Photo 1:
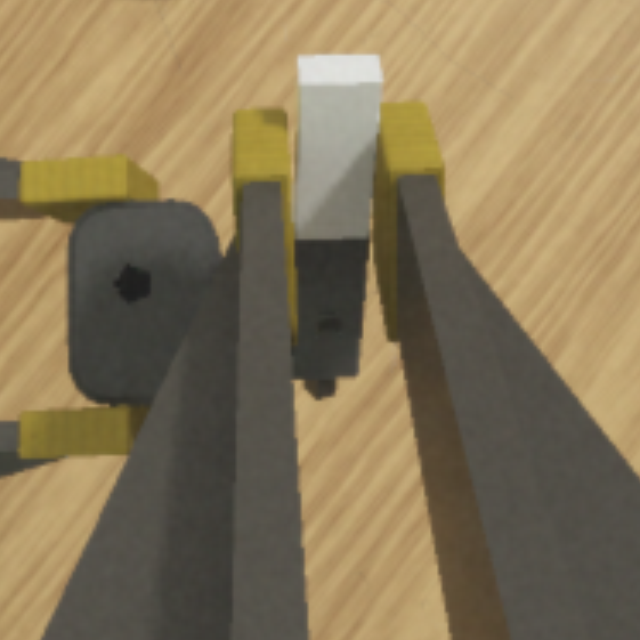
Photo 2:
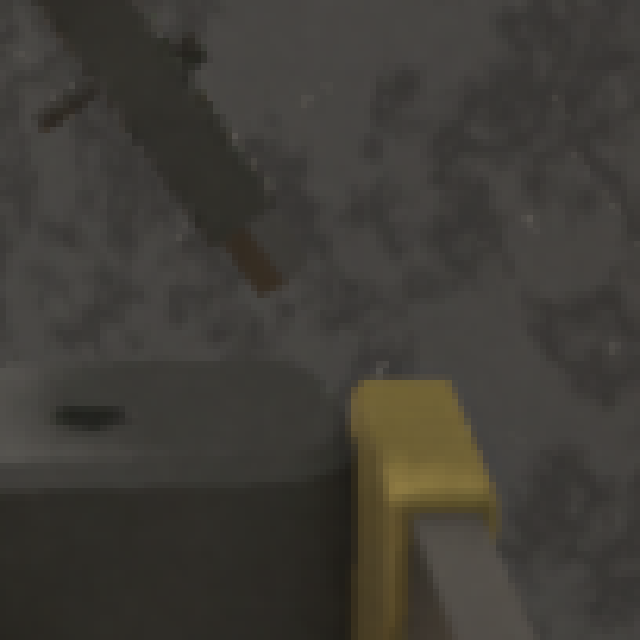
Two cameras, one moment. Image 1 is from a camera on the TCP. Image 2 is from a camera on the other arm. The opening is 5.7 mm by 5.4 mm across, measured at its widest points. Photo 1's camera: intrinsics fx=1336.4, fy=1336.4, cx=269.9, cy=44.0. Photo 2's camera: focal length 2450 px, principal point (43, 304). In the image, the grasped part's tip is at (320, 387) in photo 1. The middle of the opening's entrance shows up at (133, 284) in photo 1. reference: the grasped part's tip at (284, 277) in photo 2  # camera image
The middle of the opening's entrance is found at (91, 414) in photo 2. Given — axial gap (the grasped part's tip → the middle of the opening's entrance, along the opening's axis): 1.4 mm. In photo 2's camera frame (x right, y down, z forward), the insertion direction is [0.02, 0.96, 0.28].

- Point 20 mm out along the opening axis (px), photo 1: (117, 269)
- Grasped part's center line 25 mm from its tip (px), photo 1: (327, 272)
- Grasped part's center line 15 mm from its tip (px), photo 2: (171, 119)
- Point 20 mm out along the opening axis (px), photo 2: (86, 116)
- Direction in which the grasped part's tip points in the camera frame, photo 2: [0.59, 0.79, 0.20]
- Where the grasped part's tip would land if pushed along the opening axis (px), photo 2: (284, 295)
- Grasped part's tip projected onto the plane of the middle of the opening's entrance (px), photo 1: (320, 387)
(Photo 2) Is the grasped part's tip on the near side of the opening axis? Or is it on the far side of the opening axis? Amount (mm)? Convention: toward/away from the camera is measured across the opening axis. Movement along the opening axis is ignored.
Far side, 28 mm
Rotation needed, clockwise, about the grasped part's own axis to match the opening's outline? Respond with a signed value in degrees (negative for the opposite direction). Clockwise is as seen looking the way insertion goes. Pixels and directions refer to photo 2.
0
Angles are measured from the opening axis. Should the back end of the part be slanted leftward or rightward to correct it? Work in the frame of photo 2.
It should be slanted rightward.
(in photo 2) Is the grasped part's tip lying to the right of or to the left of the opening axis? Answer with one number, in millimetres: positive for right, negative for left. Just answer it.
14
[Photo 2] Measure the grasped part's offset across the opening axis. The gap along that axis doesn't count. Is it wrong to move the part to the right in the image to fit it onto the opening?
Yes
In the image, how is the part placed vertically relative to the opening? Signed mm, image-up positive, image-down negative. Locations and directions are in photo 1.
-15 mm
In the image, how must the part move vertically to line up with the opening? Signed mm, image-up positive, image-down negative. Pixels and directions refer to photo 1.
+15 mm
